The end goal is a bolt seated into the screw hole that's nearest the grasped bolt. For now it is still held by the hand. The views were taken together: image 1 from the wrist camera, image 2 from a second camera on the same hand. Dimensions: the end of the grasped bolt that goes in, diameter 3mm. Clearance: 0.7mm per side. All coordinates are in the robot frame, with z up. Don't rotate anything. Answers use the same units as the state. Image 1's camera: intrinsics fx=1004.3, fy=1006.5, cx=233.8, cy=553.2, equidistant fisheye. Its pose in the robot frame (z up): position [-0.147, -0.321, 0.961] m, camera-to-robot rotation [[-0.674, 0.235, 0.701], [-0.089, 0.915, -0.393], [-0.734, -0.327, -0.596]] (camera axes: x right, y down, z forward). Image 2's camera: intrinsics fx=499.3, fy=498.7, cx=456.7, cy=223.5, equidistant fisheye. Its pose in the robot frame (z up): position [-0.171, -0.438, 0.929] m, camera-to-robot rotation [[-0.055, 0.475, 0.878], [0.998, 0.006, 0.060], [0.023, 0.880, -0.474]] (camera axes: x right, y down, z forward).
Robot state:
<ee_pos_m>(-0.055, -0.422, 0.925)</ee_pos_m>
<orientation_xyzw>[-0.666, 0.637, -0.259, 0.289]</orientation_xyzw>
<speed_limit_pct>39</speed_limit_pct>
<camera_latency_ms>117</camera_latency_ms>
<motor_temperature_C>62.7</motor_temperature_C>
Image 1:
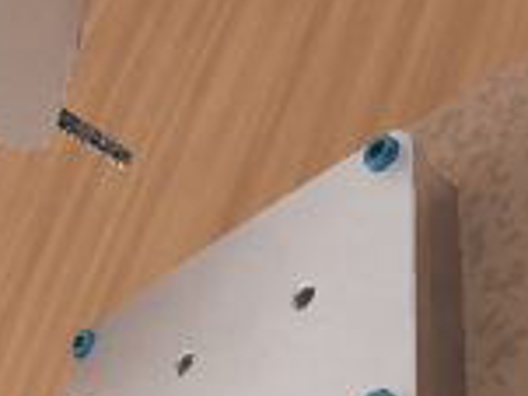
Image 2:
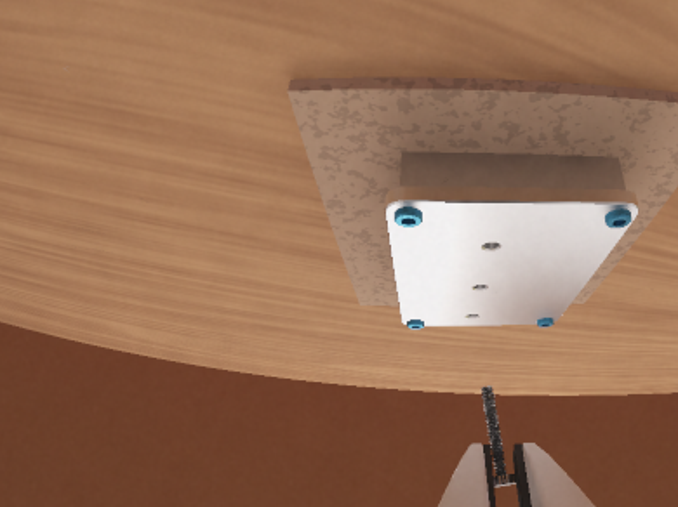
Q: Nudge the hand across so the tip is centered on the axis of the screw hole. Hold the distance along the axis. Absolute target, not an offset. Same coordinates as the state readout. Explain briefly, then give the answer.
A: Now at (-0.055, -0.422, 0.925)
Move by (0.001, 0.003, 0.000)
x: -0.055 + 0.001 = -0.054
y: -0.422 + 0.003 = -0.419
z: 0.925 + 0.000 = 0.925
=> (-0.054, -0.419, 0.925)
